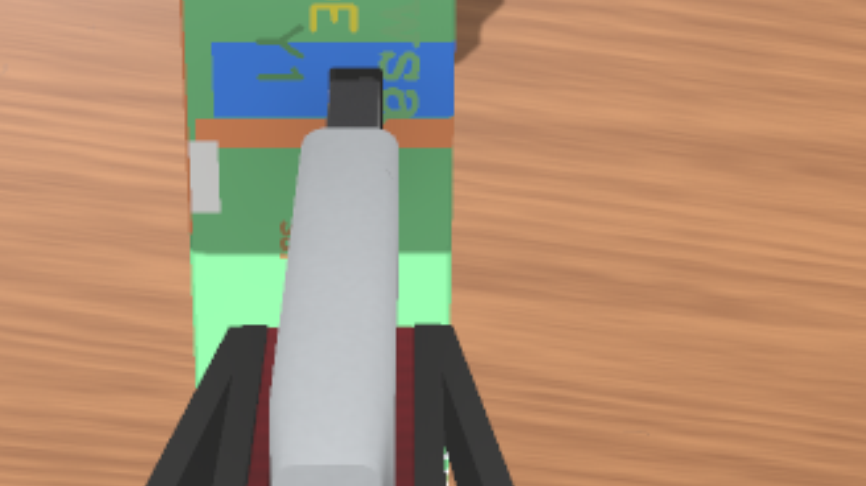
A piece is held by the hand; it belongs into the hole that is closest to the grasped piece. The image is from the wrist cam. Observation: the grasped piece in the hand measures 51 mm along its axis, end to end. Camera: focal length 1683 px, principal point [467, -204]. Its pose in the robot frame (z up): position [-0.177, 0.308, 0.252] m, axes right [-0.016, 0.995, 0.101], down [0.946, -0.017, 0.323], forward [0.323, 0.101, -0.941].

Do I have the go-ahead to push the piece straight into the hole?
Yes. It's lined up and straight, so push it straight in.

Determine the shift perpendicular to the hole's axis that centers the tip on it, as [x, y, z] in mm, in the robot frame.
[-0.1, 0.0, 0.0]

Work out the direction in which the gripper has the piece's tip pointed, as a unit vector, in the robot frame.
[0.00, 0.07, -1.00]

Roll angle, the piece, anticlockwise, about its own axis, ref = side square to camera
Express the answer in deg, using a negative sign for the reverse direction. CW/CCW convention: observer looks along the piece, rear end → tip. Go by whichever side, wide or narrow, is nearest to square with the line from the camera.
4

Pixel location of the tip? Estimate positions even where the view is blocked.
[355, 137]

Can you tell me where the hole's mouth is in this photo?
[356, 127]

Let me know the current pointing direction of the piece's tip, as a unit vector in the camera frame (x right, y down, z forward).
[-0.03, -0.32, 0.95]

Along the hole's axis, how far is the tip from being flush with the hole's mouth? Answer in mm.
1.7 mm

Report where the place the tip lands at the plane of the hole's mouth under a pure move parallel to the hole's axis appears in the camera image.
[356, 127]

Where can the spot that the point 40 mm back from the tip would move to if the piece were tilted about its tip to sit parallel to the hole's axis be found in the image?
[337, 438]
